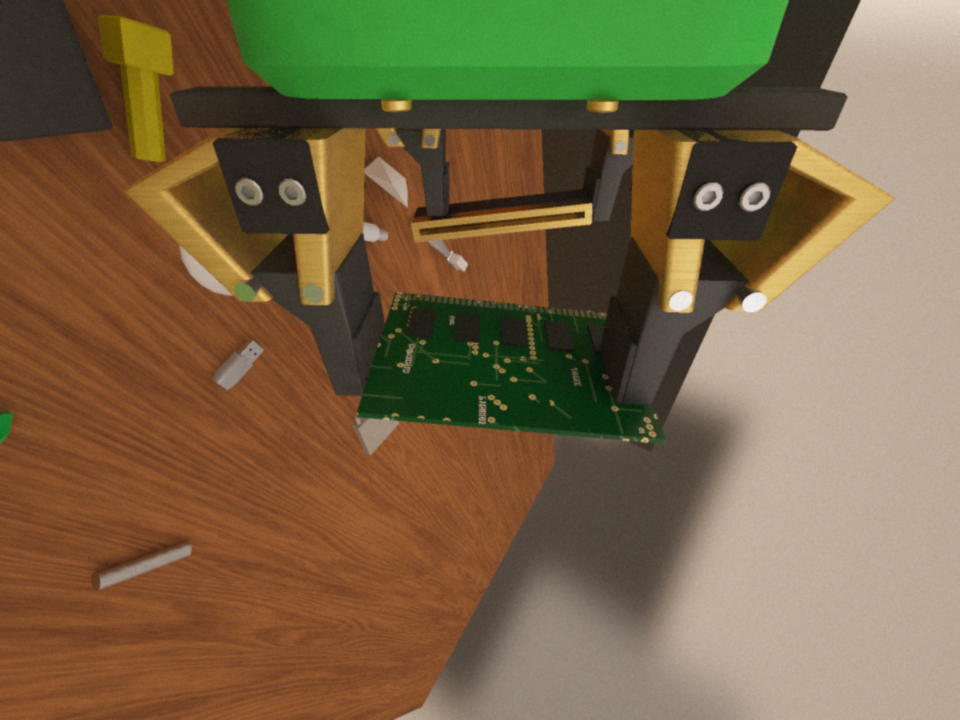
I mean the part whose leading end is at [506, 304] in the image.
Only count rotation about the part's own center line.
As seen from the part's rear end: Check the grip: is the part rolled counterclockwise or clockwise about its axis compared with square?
clockwise
